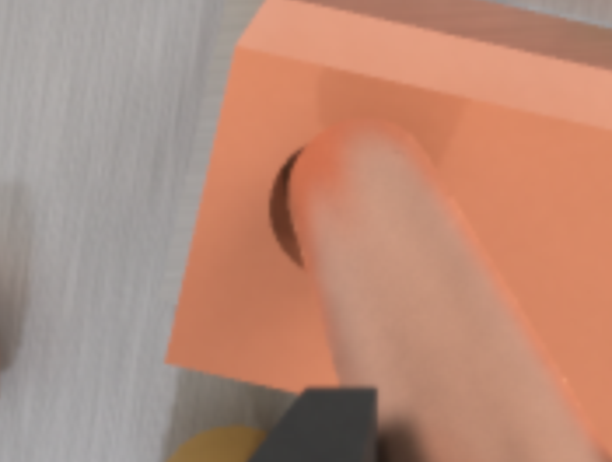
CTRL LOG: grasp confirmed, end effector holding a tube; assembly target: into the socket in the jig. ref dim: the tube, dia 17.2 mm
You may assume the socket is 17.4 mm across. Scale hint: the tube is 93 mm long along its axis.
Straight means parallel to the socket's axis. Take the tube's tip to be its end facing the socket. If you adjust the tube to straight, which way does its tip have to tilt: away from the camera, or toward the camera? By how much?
Toward the camera, 4 degrees
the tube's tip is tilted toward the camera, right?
no
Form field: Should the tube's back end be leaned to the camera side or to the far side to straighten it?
The back end should be leaned 4° to the far side.
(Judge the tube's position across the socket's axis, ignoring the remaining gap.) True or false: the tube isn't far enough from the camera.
True
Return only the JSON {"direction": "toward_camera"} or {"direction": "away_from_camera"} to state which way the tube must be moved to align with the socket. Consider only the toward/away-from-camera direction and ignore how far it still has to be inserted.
{"direction": "away_from_camera"}
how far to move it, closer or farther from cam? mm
farther, 4.3 mm
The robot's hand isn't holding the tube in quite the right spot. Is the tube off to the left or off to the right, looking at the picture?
It's off to the right.
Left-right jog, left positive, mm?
1.8 mm
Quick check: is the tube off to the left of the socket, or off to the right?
It's off to the right.
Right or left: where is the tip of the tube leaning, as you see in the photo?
left
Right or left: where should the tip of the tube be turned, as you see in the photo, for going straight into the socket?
right
